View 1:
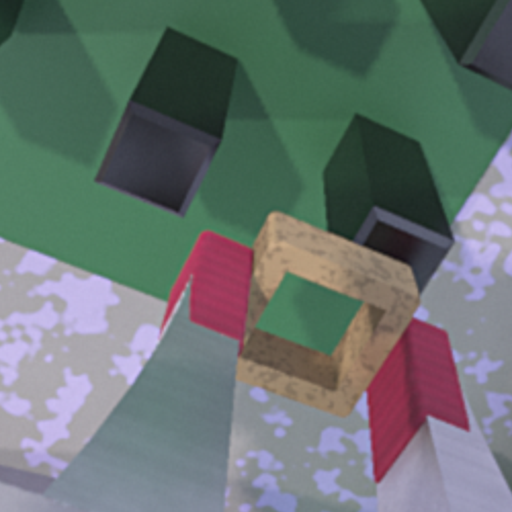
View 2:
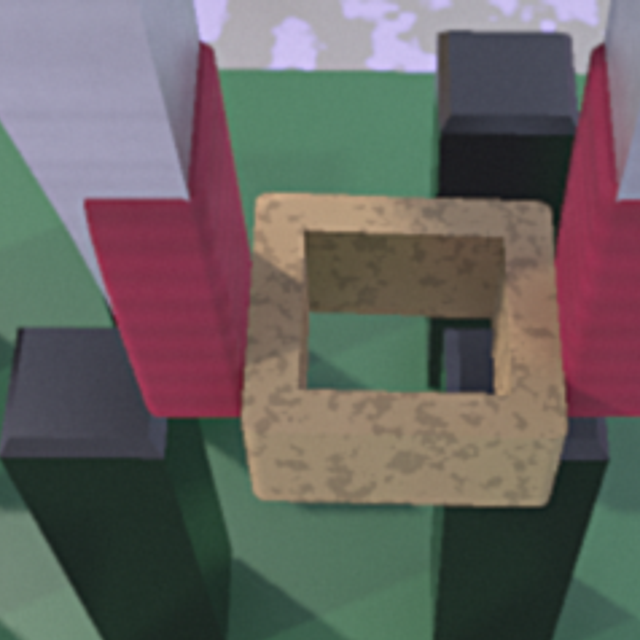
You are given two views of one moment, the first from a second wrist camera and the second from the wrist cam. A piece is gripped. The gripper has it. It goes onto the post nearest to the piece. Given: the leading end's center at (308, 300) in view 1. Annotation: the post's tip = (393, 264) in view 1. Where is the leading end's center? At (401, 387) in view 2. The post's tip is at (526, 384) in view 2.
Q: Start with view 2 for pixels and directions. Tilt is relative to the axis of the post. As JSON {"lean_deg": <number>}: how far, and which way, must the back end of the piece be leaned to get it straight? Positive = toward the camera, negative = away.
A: {"lean_deg": 2}
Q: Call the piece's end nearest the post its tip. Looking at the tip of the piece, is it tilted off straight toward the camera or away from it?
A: Toward
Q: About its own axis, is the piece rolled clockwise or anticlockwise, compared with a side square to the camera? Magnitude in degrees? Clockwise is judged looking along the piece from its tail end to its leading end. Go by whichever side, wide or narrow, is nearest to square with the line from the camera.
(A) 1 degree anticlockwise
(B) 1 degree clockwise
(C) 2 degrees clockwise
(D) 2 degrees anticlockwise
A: D
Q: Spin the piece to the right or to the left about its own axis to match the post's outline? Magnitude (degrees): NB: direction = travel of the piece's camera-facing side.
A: 0 degrees
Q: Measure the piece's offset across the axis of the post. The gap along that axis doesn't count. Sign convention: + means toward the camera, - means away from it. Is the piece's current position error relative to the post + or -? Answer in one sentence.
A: The error is +.
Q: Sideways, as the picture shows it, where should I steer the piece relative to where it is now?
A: Further right
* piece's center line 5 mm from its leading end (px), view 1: (310, 319)
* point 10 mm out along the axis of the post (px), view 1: (401, 300)
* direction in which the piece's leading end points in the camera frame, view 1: [-0.06, -0.39, 0.92]
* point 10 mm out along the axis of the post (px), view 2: (541, 303)
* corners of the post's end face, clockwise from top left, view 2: (458, 330), (589, 331), (598, 440), (461, 439)
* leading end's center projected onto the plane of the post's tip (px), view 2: (400, 447)
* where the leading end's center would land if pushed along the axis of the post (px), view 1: (307, 271)
